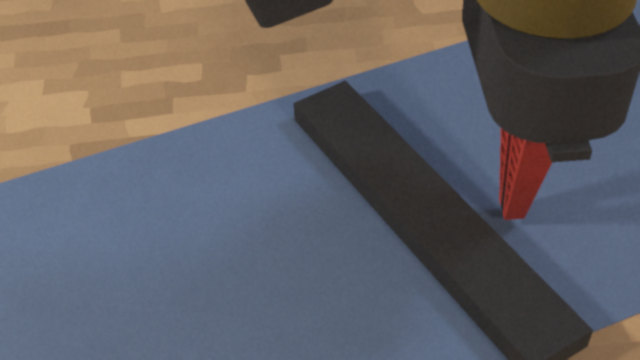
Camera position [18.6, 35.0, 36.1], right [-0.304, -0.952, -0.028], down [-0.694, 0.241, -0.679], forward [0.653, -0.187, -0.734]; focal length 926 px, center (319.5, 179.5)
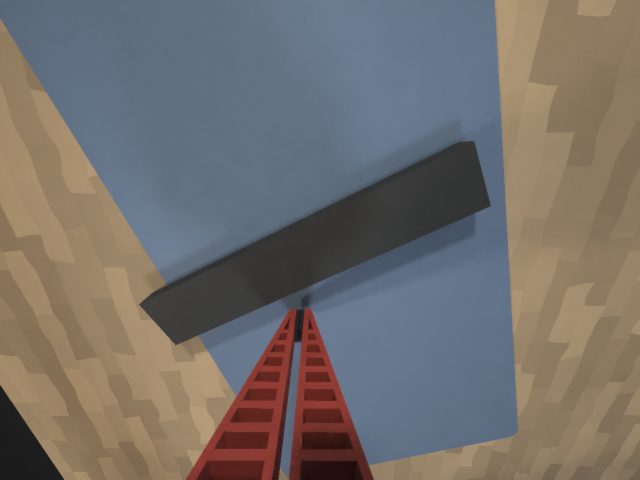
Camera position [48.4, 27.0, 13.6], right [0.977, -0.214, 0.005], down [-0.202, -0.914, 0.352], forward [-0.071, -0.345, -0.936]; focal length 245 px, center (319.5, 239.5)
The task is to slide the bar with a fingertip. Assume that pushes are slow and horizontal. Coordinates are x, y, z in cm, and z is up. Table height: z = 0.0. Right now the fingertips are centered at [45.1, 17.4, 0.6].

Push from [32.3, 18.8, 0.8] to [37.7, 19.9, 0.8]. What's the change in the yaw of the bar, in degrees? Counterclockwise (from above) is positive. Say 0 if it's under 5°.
0
